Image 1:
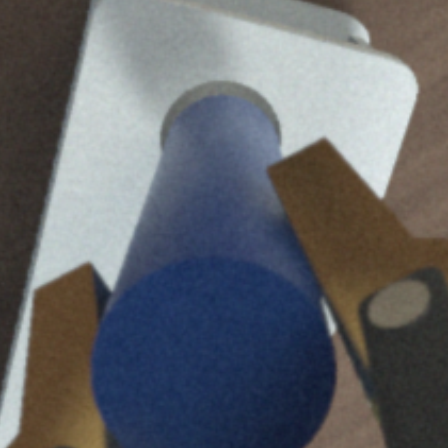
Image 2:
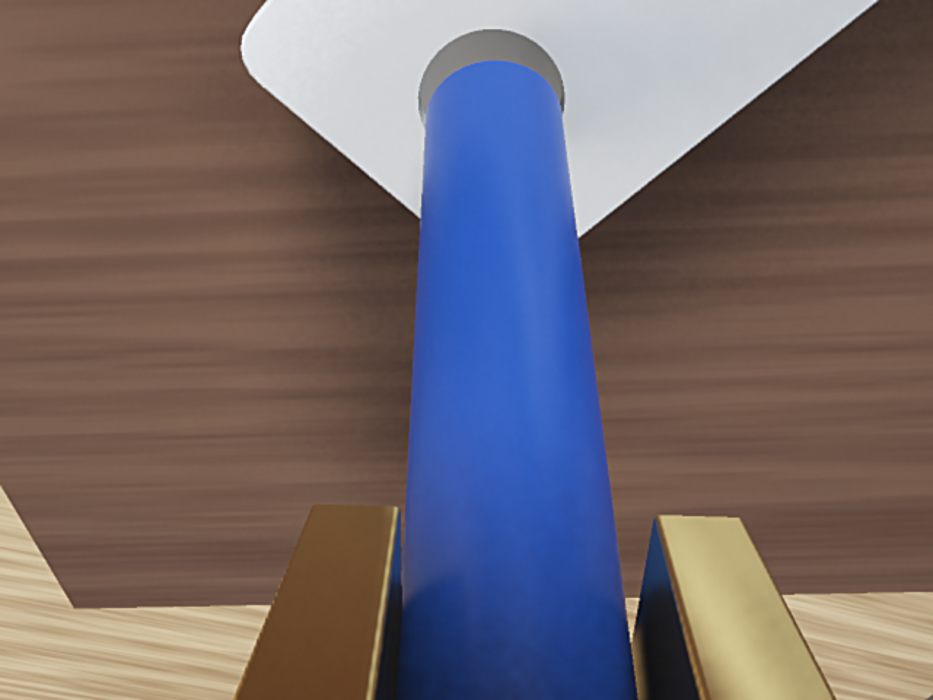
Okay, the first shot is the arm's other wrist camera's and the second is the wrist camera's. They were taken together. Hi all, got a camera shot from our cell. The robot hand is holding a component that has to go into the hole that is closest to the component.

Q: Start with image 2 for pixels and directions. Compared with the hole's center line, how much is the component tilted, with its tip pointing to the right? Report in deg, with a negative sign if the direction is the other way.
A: 0
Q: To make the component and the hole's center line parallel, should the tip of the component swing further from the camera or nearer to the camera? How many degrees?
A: 10° further
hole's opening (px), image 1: (220, 139)
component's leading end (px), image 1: (222, 150)
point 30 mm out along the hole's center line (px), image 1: (238, 200)
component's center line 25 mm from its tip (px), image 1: (221, 180)
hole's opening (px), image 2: (491, 103)
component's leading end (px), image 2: (493, 122)
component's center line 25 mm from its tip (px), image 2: (498, 241)
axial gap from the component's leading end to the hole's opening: 6 mm
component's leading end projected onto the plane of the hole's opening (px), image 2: (493, 104)
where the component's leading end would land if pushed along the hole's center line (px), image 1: (219, 139)
